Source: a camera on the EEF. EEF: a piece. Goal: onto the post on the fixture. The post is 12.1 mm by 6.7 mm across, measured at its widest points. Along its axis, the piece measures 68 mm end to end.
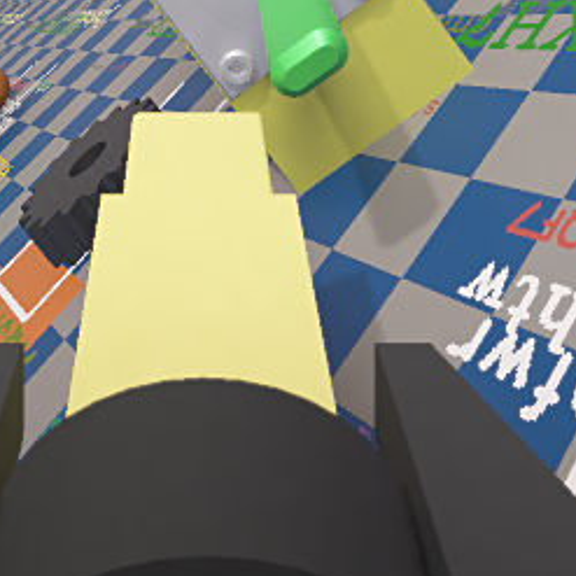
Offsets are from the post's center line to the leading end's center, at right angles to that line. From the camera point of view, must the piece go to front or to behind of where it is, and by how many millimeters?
To front, 10.4 mm
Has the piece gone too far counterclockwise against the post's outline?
No
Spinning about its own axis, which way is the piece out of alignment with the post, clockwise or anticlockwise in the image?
It's out clockwise.
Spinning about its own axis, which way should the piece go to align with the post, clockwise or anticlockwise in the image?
It should go anticlockwise.
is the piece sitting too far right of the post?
no
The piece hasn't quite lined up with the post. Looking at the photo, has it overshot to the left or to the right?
It has overshot to the left.
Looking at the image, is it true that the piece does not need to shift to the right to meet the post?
No
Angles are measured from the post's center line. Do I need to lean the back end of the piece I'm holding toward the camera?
Yes.
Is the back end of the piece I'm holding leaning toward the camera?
No.
